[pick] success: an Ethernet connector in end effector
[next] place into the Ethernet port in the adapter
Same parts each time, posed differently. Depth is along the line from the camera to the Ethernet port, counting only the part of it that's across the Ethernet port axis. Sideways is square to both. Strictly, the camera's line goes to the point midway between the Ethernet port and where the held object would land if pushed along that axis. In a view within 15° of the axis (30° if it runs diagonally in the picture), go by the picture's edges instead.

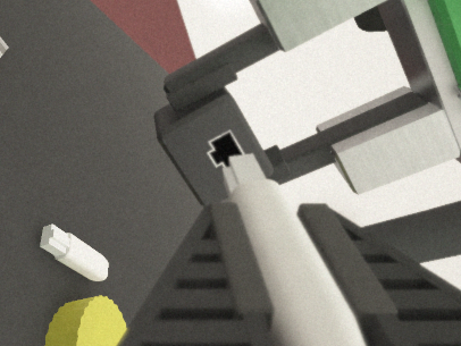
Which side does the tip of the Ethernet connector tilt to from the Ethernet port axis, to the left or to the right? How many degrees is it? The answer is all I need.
Right, 3 degrees

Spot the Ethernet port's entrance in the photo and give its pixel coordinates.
[228, 151]

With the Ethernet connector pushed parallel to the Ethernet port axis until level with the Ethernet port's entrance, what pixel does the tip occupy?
[228, 146]

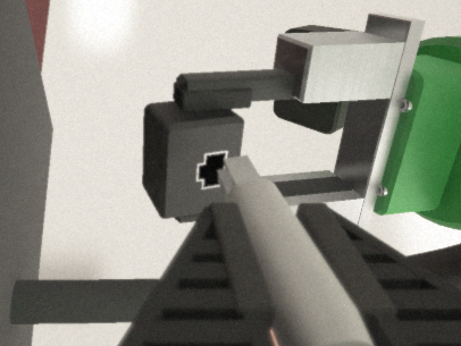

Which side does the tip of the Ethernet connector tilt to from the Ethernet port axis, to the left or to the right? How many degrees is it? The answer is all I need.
Right, 11 degrees

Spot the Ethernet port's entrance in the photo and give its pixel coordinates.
[214, 170]

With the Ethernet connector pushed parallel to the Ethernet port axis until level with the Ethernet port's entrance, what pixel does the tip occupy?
[216, 153]

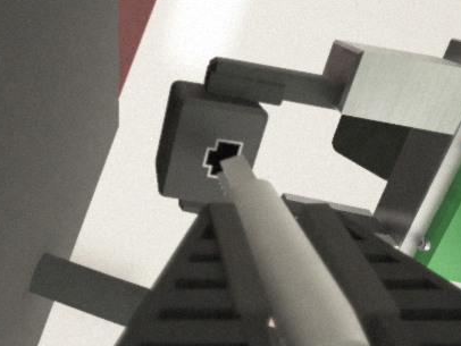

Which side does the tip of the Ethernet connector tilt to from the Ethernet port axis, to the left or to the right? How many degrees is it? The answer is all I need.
0 degrees

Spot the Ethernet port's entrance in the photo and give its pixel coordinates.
[224, 159]

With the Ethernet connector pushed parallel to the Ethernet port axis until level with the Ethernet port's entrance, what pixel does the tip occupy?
[230, 161]

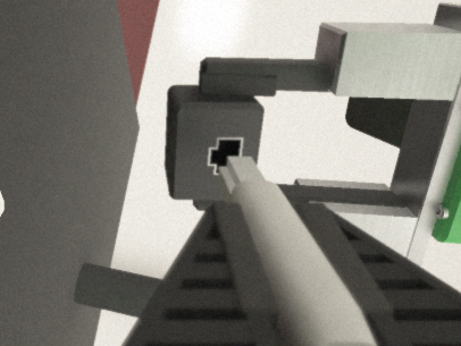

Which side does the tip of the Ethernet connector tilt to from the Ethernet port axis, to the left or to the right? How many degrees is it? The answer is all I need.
0 degrees

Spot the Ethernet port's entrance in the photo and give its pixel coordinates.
[228, 156]

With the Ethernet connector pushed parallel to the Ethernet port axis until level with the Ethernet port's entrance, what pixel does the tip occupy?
[228, 156]

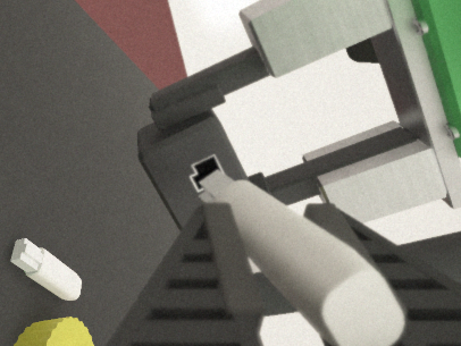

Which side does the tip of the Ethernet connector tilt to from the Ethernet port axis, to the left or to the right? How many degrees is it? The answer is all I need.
Left, 13 degrees

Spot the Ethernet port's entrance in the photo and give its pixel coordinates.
[211, 176]

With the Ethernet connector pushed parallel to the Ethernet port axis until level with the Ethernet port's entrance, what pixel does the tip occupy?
[211, 175]

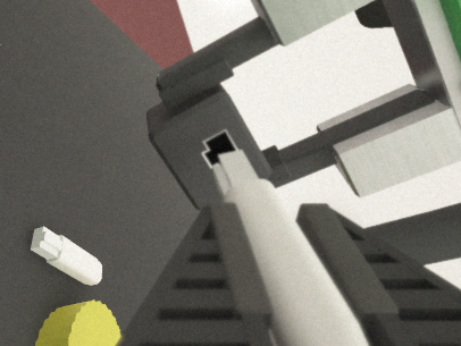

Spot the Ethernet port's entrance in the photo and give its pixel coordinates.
[223, 151]

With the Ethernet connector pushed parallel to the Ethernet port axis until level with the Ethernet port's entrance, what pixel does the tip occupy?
[223, 151]

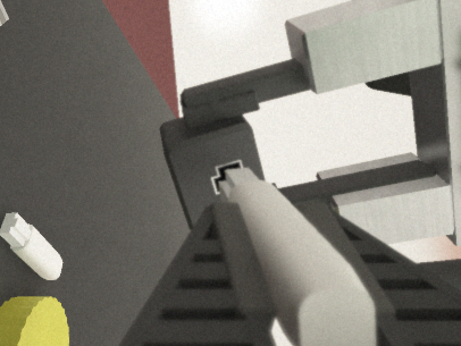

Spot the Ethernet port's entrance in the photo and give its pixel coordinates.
[232, 180]

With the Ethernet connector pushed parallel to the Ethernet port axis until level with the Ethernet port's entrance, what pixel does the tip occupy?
[231, 173]

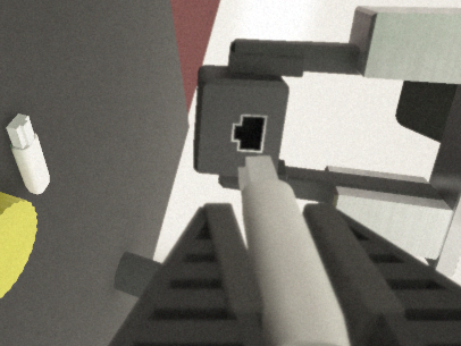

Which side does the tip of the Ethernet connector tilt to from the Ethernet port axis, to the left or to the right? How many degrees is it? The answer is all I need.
Right, 1 degree

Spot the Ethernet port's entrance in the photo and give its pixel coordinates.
[251, 133]

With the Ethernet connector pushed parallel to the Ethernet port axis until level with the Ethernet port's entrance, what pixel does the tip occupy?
[249, 147]
